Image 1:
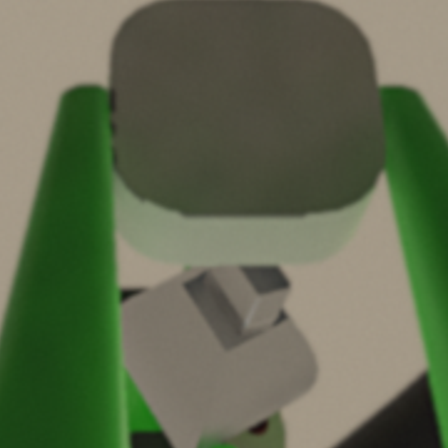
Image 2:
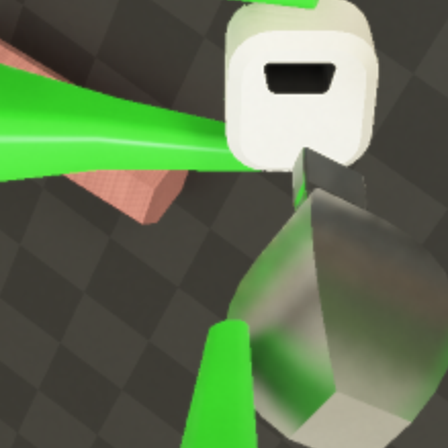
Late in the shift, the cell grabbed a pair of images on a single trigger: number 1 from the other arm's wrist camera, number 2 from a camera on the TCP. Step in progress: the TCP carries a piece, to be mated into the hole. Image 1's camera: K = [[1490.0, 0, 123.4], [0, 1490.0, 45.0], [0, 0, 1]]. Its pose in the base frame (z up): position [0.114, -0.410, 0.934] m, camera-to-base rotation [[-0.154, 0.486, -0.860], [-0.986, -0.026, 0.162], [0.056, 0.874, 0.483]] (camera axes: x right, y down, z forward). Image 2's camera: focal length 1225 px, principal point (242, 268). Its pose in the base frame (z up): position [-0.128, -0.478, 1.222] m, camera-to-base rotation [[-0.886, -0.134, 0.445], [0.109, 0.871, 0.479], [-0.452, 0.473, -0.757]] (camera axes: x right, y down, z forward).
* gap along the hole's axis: 30 mm
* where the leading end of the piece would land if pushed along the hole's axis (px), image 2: (310, 79)

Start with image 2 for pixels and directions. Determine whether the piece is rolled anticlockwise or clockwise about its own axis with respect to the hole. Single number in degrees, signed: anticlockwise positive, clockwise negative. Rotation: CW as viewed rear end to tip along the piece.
-29.7
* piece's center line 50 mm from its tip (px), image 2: (347, 407)

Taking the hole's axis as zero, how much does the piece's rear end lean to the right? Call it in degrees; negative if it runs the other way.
-2.4

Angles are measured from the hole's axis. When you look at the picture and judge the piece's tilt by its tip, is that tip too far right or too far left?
The tip is too far right.
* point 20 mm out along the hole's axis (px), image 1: (265, 243)
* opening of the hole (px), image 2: (299, 78)
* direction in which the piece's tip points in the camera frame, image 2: [-0.01, -0.68, 0.73]
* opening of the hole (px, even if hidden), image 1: (287, 174)
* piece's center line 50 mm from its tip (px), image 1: (194, 389)
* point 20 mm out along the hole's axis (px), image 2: (308, 138)
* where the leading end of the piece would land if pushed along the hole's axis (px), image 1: (285, 159)

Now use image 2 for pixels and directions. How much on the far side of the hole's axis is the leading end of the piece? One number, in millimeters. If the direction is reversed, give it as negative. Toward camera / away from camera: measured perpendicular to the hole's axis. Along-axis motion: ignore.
+1

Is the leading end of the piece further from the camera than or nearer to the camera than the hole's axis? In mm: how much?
further, 1 mm
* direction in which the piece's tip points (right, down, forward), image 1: [0.13, -0.55, -0.83]
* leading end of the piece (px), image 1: (254, 259)

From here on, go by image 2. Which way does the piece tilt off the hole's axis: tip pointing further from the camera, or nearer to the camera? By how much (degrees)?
nearer, 4.1°
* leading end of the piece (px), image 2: (325, 170)

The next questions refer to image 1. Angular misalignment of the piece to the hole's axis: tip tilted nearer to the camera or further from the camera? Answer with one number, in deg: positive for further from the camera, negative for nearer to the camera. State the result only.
+2.9

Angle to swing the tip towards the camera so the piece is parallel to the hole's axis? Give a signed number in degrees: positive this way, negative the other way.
+2.9
